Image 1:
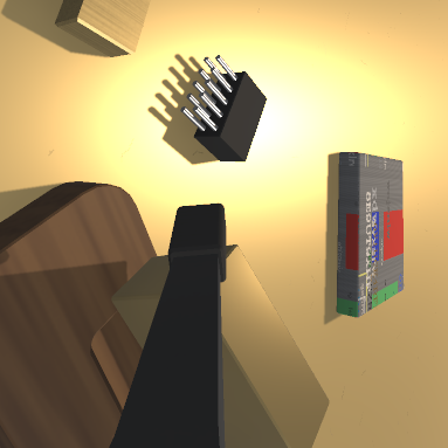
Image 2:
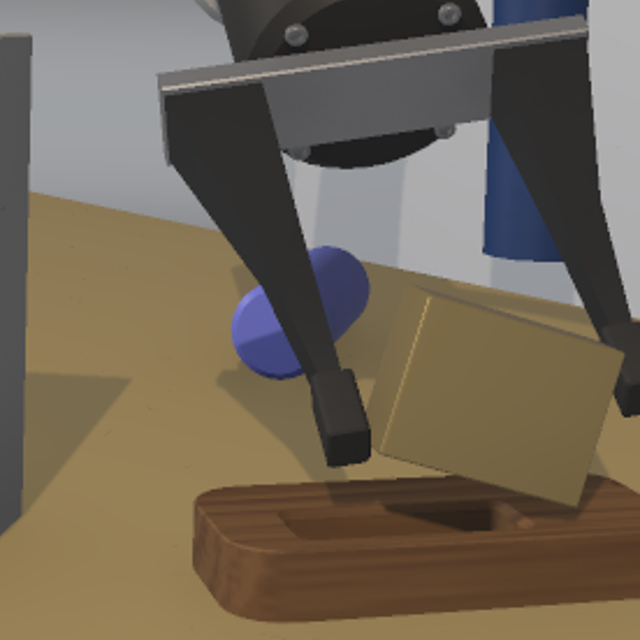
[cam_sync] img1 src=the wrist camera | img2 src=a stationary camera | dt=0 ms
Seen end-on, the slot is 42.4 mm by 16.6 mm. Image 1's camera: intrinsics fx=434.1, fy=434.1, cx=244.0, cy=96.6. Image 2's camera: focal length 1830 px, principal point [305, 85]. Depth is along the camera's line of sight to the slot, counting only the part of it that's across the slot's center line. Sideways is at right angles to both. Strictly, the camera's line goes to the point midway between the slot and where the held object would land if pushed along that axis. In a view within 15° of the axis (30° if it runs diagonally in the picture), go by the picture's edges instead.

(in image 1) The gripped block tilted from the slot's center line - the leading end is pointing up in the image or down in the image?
down
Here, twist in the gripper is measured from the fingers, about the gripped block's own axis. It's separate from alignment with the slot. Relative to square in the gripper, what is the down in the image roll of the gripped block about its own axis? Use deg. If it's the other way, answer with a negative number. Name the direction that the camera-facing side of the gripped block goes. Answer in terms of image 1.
+7
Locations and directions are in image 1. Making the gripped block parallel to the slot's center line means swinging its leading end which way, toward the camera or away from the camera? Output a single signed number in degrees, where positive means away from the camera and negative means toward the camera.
-15
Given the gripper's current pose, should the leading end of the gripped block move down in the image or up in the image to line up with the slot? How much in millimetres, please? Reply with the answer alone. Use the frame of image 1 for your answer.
8 mm down
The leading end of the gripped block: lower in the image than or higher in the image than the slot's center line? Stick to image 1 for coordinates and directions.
higher
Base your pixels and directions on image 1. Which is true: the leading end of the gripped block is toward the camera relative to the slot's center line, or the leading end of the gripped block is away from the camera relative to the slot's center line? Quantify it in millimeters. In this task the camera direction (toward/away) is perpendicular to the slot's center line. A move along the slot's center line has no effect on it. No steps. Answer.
7 mm toward
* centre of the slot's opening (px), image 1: [151, 380]
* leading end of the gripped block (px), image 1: [175, 346]
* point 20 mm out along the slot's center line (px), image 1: [214, 409]
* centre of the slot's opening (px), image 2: [405, 519]
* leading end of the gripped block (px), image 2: [466, 472]
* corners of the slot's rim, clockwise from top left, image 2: [281, 512], [496, 501], [531, 525], [307, 538]
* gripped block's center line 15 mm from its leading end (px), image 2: [491, 393]
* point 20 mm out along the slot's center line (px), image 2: [409, 410]
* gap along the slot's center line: 9 mm
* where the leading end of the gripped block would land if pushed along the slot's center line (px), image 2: [465, 522]
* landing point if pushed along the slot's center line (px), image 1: [148, 335]
